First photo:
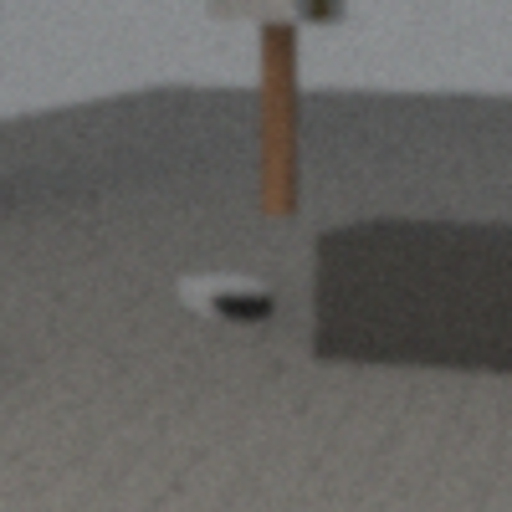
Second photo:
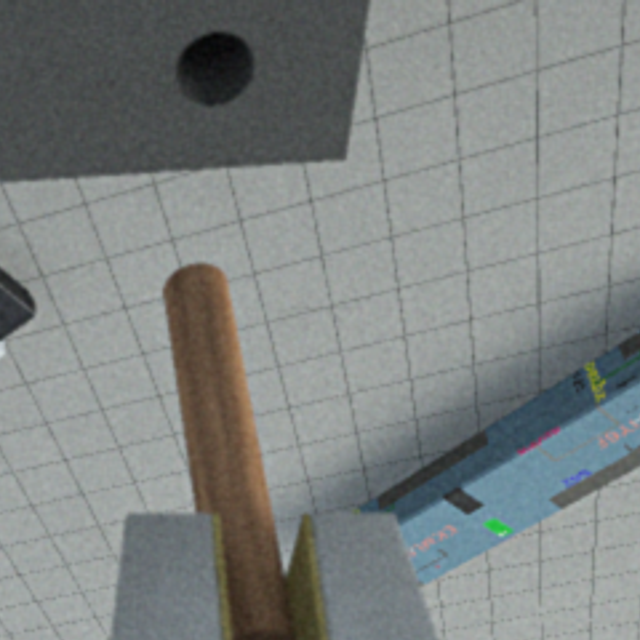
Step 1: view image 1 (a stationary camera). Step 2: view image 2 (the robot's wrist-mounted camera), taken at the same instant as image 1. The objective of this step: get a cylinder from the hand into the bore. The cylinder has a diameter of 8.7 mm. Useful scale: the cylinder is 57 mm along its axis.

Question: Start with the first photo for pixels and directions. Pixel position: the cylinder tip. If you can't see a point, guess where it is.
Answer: x=280, y=213
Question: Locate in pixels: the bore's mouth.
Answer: x=392, y=229
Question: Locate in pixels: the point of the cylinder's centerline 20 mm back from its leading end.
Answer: x=279, y=132
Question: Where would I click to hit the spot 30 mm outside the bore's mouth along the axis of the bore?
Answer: x=395, y=103
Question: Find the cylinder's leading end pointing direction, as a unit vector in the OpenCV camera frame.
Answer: [0.00, 1.00, 0.03]
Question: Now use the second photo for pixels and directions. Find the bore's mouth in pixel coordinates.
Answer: x=215, y=70
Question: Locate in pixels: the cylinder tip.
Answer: x=195, y=289
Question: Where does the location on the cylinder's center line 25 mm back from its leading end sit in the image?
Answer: x=219, y=428
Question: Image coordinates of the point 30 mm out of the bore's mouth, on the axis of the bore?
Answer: x=237, y=244
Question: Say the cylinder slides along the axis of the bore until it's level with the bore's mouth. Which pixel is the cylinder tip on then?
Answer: x=194, y=279
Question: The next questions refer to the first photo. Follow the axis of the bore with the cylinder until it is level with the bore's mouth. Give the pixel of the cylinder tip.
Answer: x=280, y=221
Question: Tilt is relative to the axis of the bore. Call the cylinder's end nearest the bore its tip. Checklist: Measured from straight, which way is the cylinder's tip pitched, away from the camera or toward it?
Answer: The tip is pitched 3° away from the camera.
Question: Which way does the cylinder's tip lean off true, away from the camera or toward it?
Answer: Away
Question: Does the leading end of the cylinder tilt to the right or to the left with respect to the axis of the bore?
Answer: right
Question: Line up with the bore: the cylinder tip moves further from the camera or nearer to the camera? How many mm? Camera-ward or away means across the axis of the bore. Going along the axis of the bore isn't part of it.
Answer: 12.4 mm nearer
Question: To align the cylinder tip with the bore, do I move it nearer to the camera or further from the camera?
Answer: nearer
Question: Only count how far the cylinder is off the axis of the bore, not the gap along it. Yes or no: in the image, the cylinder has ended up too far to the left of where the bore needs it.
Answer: Yes
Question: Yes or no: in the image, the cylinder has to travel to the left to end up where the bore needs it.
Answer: No
